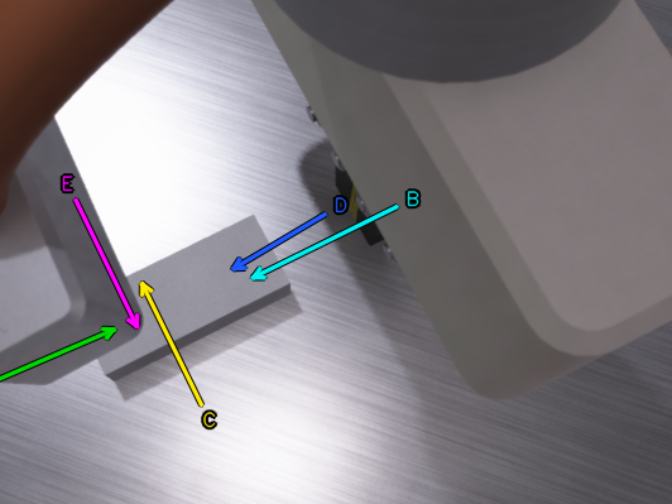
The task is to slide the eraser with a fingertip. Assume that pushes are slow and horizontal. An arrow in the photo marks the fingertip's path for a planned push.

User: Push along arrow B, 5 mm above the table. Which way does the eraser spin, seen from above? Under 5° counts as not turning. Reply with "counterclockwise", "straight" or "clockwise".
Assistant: straight
